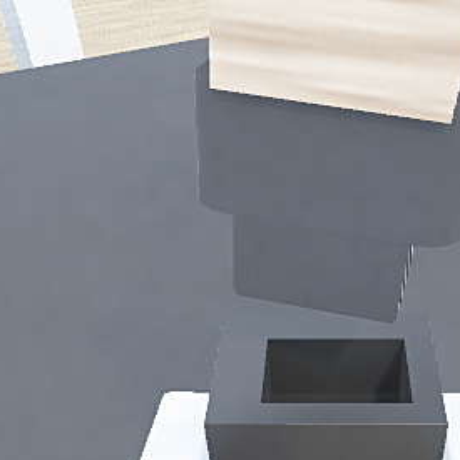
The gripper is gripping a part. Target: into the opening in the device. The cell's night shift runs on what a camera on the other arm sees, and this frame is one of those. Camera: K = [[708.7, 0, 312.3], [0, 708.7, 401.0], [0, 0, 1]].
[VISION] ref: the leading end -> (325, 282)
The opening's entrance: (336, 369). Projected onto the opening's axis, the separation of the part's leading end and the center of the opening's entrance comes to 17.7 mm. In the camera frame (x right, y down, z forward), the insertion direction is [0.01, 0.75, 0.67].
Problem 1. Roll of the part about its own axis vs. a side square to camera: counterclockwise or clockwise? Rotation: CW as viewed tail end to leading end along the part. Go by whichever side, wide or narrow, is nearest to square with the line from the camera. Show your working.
Across its leading end, its midline runs from (254, 269) to (399, 295)
Square to the camera, that would run from (251, 275) to (399, 289)
So it's rolled about 10° clockwise
So: Clockwise

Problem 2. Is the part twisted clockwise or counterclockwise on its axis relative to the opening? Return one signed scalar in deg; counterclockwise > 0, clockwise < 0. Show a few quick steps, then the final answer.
Across its leading end, its midline runs from (254, 269) to (399, 295)
Matched to the opening, that would run from (251, 277) to (399, 287)
So it's rolled about 12° clockwise
So: -12

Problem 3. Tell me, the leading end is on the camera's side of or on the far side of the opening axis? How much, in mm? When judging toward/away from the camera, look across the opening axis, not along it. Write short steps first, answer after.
Leading end at (325, 282), opening at (336, 369)
Gap along the axis ≈ 17.7 mm
Pushed straight in, it lands at (325, 366)
Its miss has a component of 3.0 px away from the camera
Scale that way ≈ 3.5 px/mm
Offset = 3.0 / 3.5 = 0.9 mm
So: Far side, 0.9 mm

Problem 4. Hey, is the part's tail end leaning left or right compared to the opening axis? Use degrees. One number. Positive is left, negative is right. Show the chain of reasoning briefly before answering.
Leading end at (325, 282)
30 mm back along its center line: (343, 91)
If it were straight, that would be at (326, 93)
The difference has a component of 17.5 px right
At about 7.33 px/mm, that's 17.5 / 7.33 = 2.4 mm
Its tail end leans asin(2.4 / 30) = 5° that way, so its leading end points left
So: -5

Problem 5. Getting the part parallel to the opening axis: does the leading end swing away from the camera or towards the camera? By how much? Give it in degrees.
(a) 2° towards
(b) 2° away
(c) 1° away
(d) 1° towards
b

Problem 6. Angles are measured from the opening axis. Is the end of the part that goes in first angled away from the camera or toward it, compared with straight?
toward
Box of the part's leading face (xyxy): [238, 245, 405, 323]
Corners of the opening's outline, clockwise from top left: (267, 338), (404, 338), (412, 403), (260, 403)
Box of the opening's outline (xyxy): [260, 338, 412, 403]
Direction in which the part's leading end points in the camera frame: [-0.07, 0.76, 0.64]
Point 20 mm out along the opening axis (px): (337, 272)
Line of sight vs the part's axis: 60°
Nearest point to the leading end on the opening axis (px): (337, 285)
